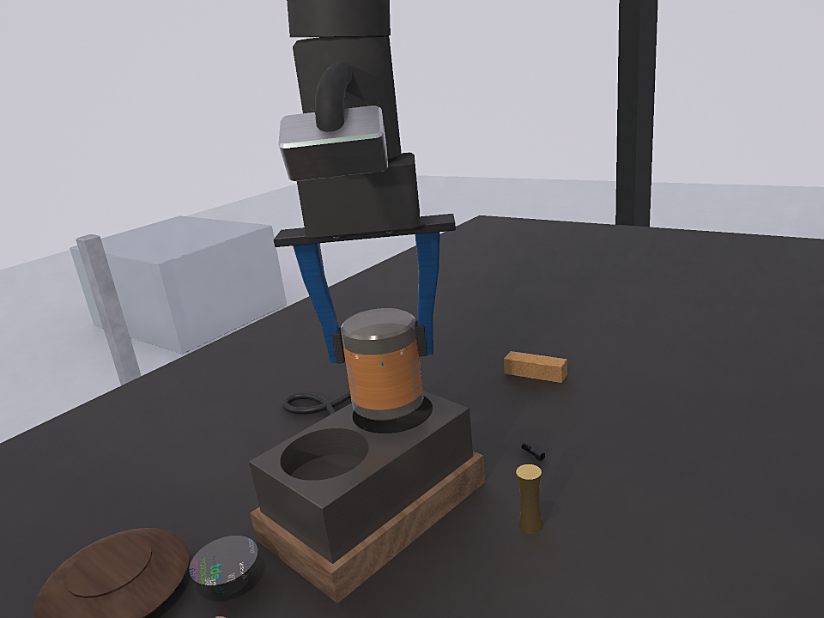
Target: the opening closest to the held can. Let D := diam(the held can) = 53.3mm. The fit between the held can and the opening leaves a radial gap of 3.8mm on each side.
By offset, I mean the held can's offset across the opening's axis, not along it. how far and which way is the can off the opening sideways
2.4 mm left

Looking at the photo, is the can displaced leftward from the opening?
Yes
